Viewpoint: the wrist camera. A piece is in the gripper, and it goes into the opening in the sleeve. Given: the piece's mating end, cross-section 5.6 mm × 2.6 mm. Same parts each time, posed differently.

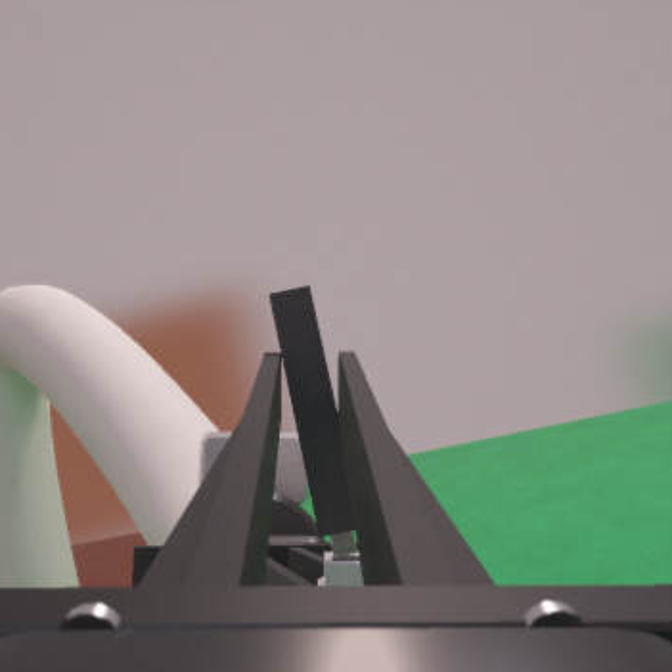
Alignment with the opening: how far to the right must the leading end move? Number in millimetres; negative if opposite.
0.1
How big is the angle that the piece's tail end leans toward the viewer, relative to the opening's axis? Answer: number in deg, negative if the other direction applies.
-12
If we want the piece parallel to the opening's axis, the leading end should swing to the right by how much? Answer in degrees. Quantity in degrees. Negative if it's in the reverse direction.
-13

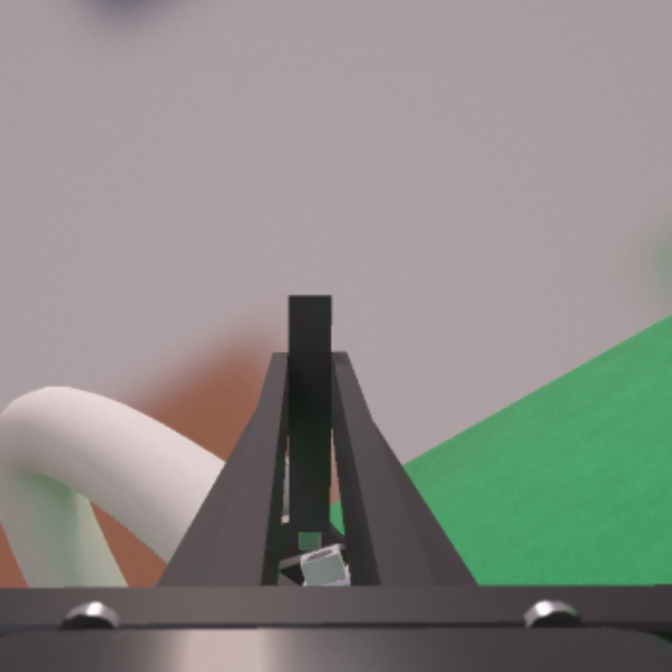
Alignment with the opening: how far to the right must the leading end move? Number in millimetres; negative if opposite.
1.8
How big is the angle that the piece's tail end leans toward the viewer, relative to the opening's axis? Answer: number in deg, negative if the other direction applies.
11
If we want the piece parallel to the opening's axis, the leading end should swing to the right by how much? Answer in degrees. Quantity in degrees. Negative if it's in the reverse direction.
17

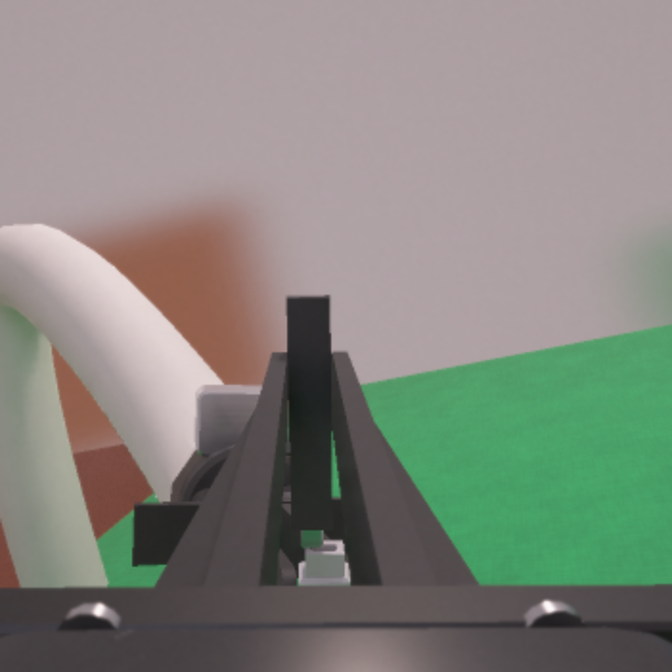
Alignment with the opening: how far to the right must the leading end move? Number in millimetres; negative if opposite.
3.0
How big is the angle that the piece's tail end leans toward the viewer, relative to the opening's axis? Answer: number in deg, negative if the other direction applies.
2
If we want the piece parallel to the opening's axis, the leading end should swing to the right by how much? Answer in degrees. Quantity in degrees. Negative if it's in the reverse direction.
-1

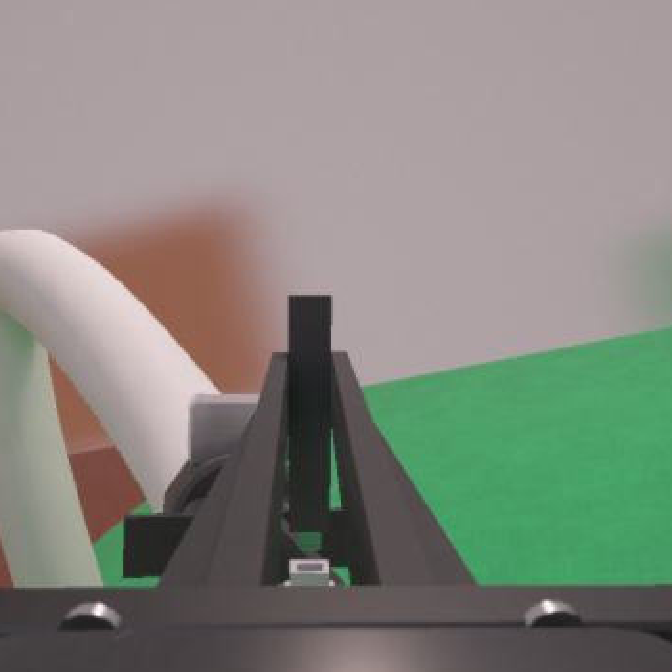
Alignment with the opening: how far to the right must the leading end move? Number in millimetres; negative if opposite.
0.0
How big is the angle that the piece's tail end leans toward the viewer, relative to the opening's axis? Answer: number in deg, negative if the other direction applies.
0
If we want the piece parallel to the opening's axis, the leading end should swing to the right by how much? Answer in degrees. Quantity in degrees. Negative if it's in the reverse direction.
0

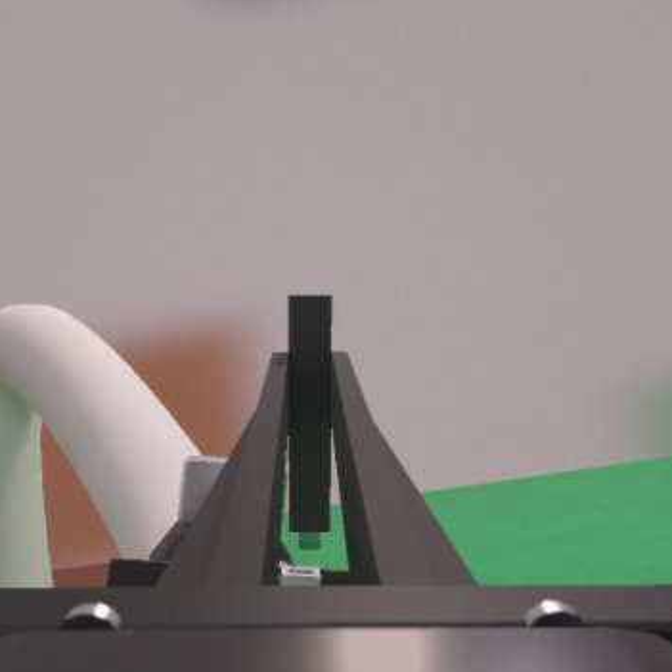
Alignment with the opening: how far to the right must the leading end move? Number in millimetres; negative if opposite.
-1.8
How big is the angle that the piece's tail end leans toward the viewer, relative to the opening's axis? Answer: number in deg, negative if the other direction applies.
10
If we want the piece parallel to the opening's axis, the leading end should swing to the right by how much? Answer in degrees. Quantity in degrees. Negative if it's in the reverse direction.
-3

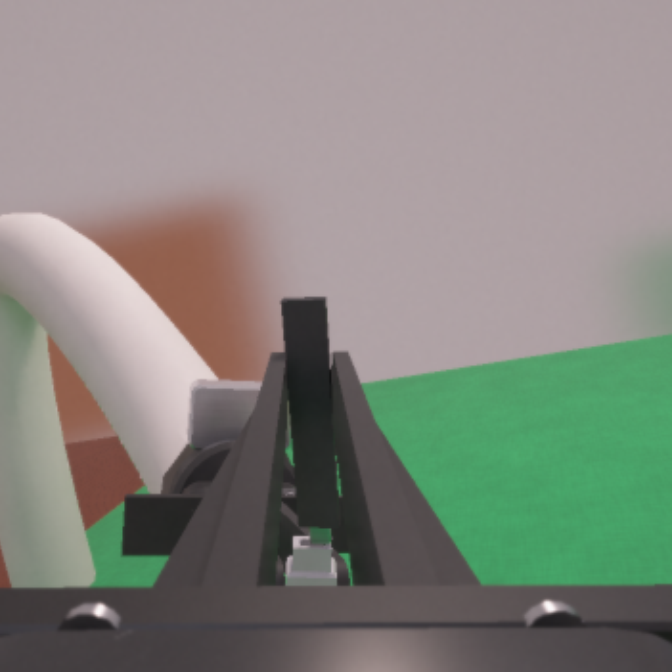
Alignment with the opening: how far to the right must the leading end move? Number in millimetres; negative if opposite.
-2.1
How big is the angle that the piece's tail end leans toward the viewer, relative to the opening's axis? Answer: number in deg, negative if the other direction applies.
5
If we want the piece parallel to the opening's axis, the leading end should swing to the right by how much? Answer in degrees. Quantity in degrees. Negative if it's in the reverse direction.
-6

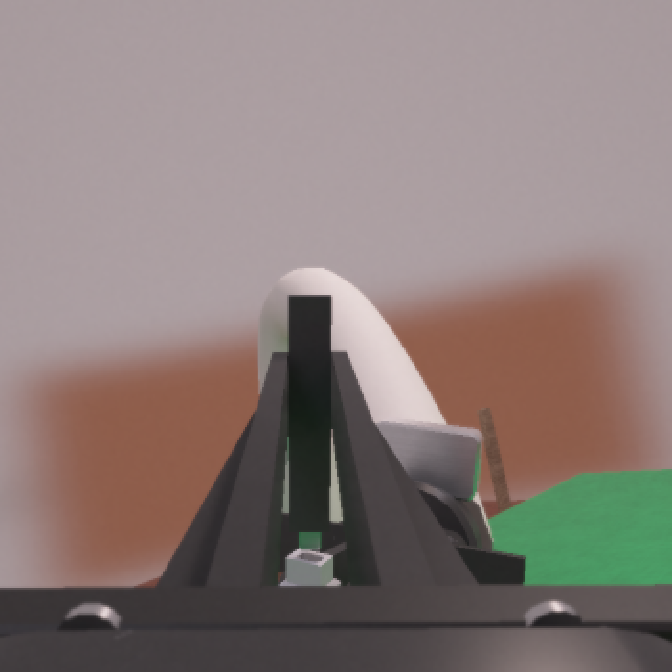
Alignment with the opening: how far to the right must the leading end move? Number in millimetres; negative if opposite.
0.0
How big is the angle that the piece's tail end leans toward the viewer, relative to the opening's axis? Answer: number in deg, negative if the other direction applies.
5
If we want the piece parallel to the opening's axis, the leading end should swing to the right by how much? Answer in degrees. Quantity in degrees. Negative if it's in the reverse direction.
0

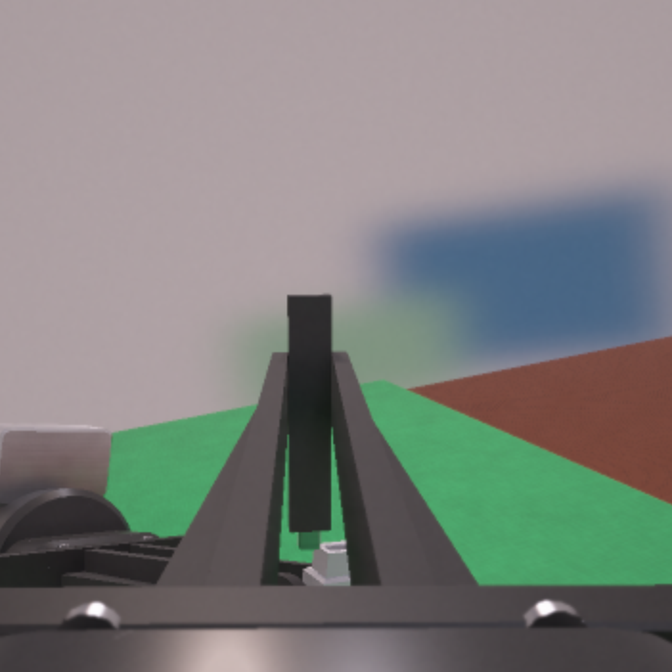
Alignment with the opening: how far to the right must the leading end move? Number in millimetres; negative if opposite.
6.9
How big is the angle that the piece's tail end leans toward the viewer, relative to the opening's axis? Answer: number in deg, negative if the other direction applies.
8
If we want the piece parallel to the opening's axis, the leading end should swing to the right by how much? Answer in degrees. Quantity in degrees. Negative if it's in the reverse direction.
-6
